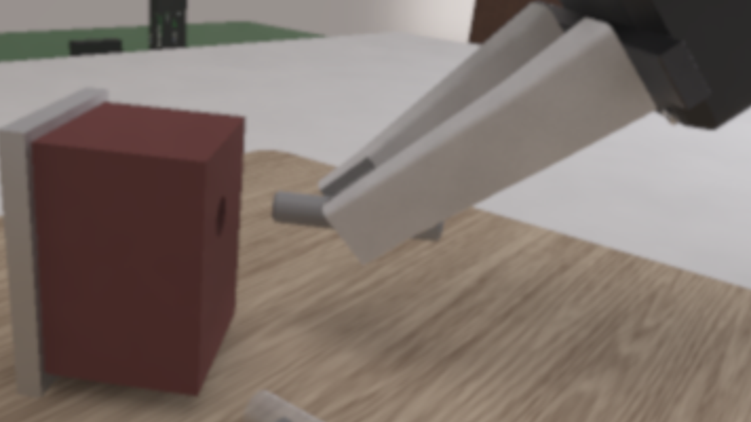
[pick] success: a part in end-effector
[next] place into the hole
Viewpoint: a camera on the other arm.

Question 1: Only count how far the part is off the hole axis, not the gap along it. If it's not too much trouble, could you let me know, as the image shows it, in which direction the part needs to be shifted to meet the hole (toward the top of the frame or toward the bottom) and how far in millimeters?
Toward the bottom of the frame, 5 mm

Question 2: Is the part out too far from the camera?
Yes
